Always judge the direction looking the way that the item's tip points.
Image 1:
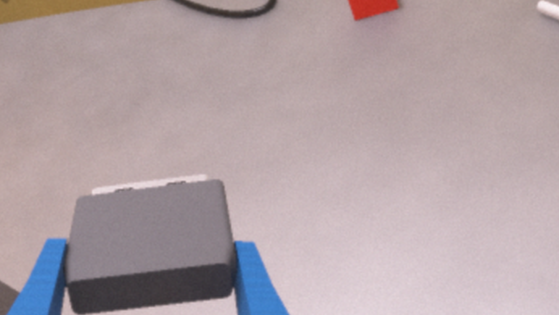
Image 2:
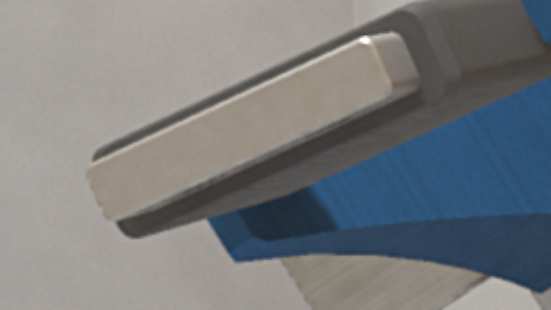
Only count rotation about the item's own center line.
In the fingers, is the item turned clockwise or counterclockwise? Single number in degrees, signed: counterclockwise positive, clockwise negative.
9

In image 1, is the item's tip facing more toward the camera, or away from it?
Away

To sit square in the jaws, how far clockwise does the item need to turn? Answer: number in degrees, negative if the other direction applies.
9
